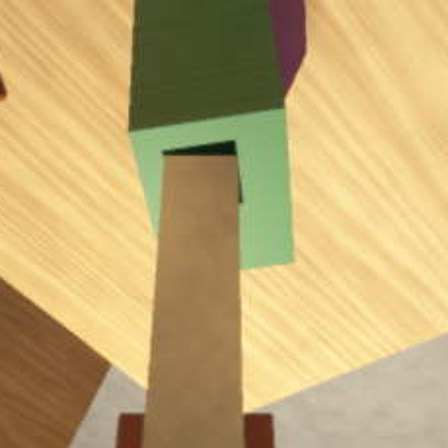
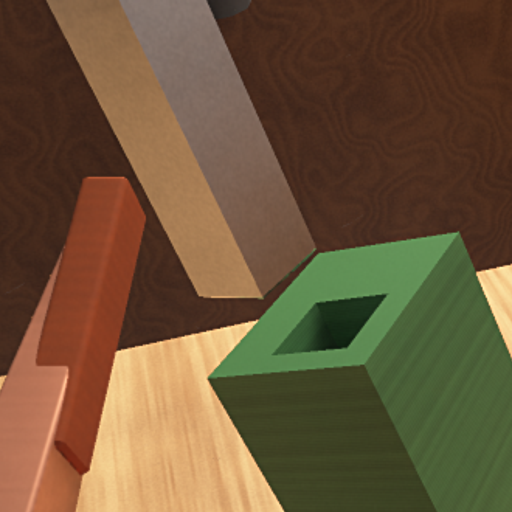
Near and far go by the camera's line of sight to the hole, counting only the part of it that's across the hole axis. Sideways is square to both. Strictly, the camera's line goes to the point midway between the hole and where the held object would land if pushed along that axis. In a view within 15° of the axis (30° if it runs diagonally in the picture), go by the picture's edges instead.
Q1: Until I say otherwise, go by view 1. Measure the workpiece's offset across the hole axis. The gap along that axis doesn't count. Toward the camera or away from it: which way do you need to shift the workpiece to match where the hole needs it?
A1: Away
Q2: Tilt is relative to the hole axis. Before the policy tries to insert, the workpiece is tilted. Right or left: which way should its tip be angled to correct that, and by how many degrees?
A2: Left, 2.6 degrees
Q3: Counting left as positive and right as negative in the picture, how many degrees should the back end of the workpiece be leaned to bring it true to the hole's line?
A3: -2.6°
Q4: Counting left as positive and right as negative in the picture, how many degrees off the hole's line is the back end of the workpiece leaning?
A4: 2.6°
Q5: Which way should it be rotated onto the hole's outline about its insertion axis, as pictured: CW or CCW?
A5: CCW
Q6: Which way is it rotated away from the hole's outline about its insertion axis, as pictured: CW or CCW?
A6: CW
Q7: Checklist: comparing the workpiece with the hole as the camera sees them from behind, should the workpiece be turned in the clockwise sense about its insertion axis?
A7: No
